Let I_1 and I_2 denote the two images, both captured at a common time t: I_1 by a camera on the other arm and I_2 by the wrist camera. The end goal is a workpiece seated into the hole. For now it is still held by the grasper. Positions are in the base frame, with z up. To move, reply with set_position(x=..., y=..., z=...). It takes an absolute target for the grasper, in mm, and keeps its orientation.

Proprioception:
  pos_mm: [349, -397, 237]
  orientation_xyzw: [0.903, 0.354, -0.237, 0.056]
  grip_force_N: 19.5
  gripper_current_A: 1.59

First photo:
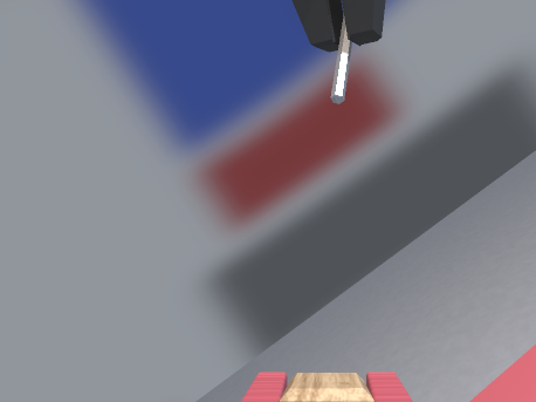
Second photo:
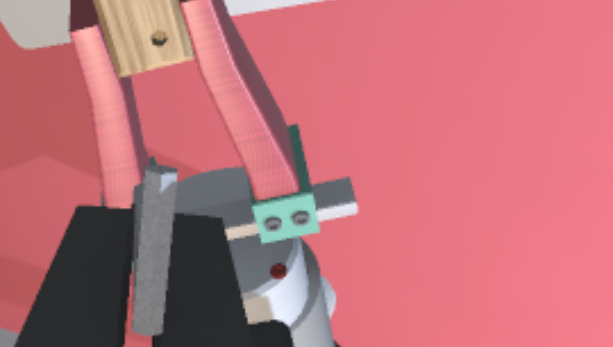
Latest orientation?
[0.903, 0.354, -0.237, 0.056]

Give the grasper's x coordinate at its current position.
349 mm

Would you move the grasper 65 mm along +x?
set_position(x=414, y=-397, z=237)
